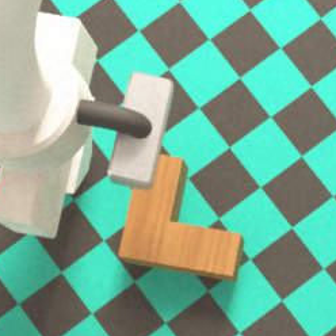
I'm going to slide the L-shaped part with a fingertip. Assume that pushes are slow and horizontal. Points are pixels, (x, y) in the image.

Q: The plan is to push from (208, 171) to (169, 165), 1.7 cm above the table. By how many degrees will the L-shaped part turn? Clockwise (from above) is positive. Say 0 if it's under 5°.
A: -21
